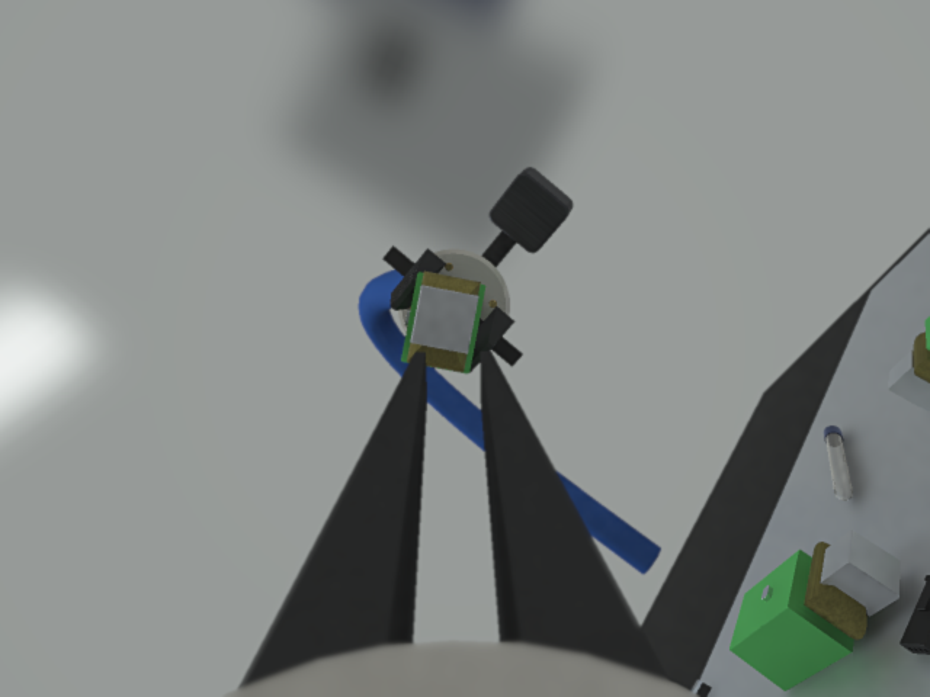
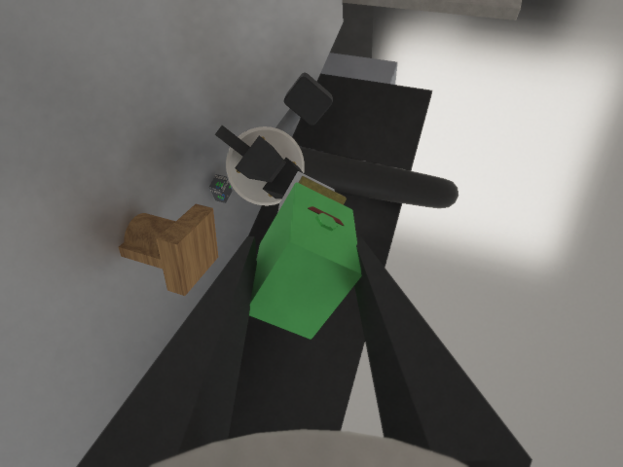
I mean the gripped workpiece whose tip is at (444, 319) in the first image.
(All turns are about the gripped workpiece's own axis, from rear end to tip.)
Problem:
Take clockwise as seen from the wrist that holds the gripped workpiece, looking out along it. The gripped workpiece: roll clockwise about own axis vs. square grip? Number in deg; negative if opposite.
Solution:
+28.8
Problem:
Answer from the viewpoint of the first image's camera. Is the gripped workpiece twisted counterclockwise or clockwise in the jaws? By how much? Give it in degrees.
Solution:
28.8° counterclockwise
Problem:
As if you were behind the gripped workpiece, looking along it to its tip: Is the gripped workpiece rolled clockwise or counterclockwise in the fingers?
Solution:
Clockwise
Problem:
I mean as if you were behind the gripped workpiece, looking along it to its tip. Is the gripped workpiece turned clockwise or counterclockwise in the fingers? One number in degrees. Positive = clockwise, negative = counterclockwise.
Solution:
+28.8
